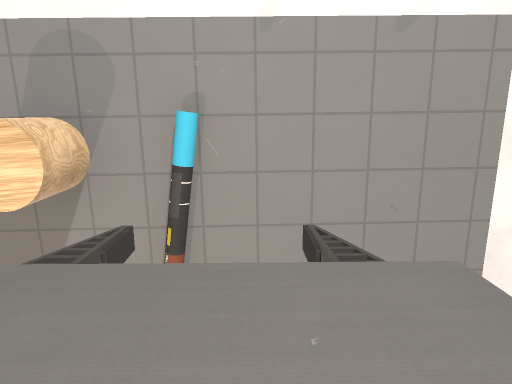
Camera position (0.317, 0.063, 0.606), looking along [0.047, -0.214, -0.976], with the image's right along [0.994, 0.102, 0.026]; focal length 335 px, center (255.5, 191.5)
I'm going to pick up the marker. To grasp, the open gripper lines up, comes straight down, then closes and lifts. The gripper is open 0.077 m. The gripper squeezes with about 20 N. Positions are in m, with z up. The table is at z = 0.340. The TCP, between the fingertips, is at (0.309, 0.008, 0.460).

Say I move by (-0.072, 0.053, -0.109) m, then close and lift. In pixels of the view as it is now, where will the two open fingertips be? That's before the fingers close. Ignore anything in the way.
(85, 108) and (191, 108)

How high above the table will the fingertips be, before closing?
0.010 m

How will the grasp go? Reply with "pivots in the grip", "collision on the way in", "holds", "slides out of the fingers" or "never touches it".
collision on the way in

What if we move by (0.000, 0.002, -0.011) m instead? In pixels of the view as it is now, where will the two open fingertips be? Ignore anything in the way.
(142, 225) and (299, 224)

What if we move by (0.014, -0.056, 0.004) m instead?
(158, 353) and (317, 351)
